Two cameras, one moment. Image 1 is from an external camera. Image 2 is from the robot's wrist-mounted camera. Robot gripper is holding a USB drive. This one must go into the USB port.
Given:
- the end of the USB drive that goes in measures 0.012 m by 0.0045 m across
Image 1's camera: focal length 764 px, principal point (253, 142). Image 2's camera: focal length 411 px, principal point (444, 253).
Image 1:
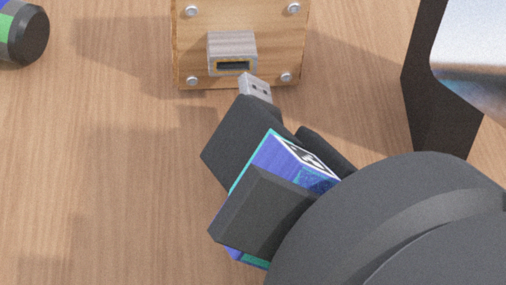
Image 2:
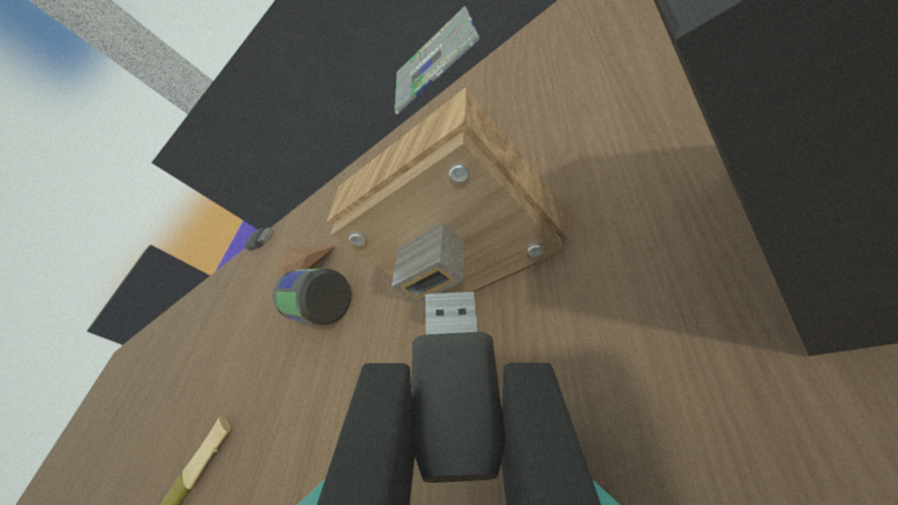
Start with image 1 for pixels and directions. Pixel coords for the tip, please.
(253, 80)
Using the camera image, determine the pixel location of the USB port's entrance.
(233, 66)
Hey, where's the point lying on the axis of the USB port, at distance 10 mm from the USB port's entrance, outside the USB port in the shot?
(235, 85)
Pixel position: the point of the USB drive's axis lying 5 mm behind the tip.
(255, 91)
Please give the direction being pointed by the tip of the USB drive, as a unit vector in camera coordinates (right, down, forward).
[-0.14, -0.80, 0.58]
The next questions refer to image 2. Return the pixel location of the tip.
(450, 297)
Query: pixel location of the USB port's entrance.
(426, 283)
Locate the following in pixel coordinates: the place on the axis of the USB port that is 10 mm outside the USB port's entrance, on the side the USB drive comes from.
(423, 315)
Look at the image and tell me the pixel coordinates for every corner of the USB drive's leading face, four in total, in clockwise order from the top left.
(425, 293), (474, 290), (473, 300), (426, 303)
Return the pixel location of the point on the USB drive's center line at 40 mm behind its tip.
(460, 476)
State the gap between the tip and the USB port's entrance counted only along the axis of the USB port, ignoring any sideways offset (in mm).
6.1 mm
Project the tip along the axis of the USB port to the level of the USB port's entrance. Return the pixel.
(450, 277)
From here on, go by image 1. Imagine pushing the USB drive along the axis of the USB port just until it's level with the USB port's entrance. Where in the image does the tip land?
(251, 69)
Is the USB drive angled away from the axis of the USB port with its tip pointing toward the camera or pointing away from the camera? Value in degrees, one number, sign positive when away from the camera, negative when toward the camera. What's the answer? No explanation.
-5.6
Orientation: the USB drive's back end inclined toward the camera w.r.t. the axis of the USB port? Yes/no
no
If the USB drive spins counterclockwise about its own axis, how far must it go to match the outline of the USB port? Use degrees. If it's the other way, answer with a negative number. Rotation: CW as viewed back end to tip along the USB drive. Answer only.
39.1
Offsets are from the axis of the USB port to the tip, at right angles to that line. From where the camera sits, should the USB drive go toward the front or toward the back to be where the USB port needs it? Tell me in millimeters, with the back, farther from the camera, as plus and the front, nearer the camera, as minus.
-2.8 mm
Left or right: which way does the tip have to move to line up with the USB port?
left
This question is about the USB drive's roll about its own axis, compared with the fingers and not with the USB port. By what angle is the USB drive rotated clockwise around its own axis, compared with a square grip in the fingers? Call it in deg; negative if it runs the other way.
0.1
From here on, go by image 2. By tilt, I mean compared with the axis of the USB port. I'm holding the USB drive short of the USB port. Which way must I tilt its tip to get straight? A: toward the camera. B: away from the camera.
B
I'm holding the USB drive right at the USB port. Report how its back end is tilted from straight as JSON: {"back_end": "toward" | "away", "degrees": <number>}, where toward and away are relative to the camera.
{"back_end": "away", "degrees": 2.4}
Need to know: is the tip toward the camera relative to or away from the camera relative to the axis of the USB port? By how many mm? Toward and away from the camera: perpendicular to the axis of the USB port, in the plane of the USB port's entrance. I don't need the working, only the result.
toward, 3.3 mm
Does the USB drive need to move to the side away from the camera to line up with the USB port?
Yes
